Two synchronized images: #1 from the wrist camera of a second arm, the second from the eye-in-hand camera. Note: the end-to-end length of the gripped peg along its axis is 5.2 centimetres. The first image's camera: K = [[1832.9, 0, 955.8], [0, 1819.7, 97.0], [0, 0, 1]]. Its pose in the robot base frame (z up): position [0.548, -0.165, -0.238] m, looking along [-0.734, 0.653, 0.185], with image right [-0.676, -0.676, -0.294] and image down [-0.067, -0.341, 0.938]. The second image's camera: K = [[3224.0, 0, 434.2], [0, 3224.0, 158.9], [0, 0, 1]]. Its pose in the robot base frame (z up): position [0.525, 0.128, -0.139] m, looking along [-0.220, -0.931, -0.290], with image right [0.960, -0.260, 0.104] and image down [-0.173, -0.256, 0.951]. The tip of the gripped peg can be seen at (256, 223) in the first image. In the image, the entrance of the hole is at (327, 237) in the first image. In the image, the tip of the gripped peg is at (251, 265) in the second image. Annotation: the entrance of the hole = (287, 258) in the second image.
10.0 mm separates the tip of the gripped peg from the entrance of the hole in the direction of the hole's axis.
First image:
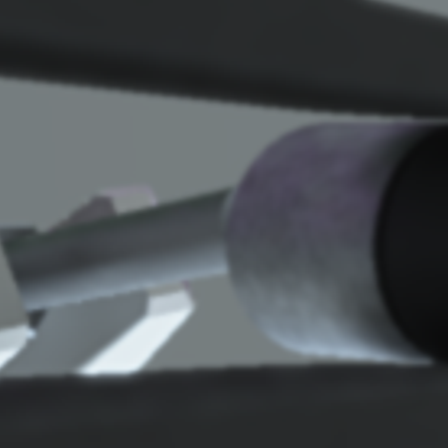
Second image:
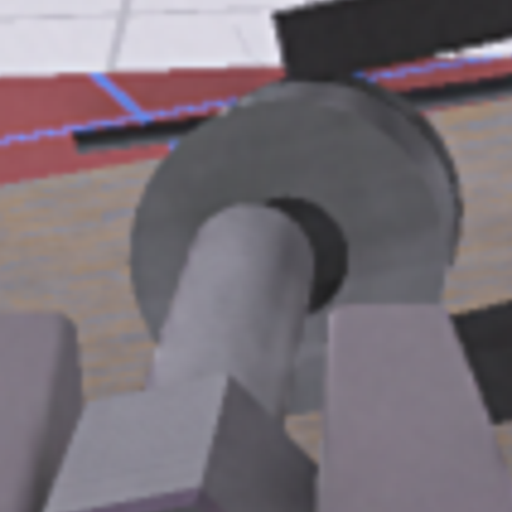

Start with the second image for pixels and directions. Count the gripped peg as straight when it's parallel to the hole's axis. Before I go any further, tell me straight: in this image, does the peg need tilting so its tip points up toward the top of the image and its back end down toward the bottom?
No

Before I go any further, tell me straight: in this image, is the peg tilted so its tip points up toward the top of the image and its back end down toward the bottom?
Yes

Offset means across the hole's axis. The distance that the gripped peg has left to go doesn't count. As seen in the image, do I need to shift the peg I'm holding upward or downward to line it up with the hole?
downward

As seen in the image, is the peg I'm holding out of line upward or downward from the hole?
upward

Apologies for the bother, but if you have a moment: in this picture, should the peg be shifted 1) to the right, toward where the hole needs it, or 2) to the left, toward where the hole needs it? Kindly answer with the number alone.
1

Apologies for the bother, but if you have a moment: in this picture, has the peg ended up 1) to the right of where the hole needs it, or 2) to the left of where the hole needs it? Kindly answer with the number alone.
2
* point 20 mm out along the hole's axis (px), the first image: (173, 233)
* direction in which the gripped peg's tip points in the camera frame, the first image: [0.83, -0.17, -0.53]
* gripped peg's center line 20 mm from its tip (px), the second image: (221, 378)
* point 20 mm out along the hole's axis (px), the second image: (251, 305)
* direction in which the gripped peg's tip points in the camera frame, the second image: [0.02, -0.24, 0.97]
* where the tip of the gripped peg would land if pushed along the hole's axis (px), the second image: (269, 244)
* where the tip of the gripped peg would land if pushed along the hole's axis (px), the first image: (336, 225)
